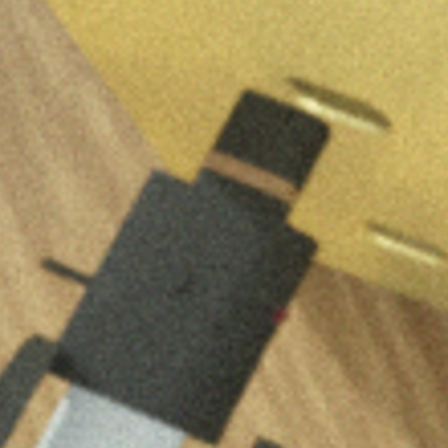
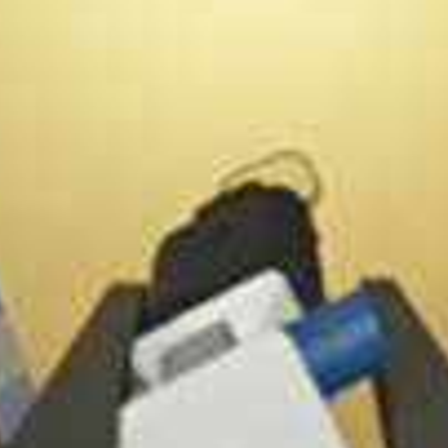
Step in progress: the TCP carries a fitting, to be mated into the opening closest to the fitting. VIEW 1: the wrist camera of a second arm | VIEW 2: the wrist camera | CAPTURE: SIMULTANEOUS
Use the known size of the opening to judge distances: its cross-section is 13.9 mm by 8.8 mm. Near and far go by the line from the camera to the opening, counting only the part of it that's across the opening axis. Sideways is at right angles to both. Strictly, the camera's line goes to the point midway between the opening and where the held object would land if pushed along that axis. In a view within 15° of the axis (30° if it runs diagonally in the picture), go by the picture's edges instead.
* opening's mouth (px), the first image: (338, 106)
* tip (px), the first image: (289, 109)
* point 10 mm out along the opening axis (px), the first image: (302, 174)
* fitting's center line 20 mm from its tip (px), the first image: (213, 251)
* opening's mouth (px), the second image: (269, 194)
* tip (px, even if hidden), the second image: (234, 212)
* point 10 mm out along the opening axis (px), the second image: (270, 209)
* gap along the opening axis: 2.8 mm
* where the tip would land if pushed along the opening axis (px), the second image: (234, 208)
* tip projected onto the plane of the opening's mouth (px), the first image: (299, 90)
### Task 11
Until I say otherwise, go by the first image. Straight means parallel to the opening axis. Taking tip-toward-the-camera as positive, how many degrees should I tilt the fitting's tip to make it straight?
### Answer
-6 degrees
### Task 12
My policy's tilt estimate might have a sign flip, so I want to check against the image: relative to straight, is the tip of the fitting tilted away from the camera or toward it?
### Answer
The tip is tilted toward the camera.
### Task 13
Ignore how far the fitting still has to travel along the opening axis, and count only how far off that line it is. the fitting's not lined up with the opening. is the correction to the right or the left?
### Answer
to the right
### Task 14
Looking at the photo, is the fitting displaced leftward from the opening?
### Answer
Yes
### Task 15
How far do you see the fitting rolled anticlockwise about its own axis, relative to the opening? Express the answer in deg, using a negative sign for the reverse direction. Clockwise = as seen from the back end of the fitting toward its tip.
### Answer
3
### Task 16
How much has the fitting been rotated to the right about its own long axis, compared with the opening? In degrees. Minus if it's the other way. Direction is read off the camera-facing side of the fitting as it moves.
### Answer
-3
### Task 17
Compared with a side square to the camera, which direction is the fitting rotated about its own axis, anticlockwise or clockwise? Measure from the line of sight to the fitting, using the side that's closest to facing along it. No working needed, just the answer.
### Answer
anticlockwise
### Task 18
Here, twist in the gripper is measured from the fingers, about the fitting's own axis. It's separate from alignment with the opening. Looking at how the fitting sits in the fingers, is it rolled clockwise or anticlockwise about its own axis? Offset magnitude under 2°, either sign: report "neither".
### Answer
anticlockwise
